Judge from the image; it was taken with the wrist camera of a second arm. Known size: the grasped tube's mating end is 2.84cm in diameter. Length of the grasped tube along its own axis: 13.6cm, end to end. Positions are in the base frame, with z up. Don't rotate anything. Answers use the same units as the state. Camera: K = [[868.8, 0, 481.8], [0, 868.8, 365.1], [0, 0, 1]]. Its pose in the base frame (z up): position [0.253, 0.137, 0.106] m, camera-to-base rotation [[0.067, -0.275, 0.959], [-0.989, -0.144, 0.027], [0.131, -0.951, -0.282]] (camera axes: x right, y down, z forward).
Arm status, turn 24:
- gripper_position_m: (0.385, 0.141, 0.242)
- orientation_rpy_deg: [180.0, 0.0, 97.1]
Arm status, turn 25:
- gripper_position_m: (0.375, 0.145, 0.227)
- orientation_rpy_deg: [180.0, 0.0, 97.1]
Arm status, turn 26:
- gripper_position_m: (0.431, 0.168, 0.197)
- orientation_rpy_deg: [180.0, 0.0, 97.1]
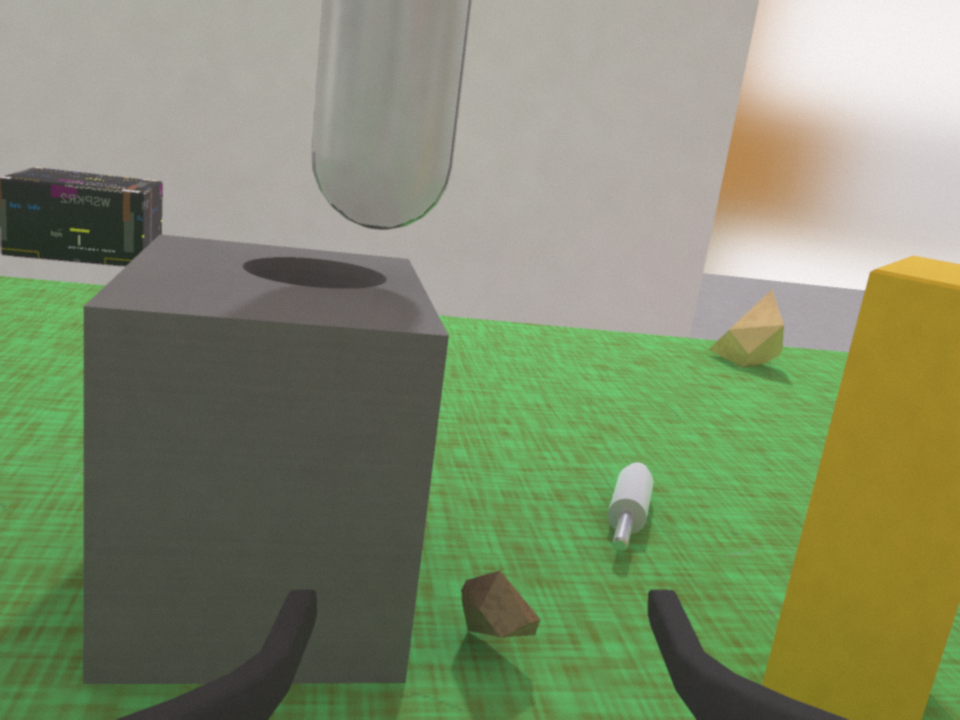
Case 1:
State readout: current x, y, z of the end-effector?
(0.431, 0.168, 0.197)
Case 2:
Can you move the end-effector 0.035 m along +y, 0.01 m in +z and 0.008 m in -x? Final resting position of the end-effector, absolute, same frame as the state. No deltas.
(0.423, 0.203, 0.207)
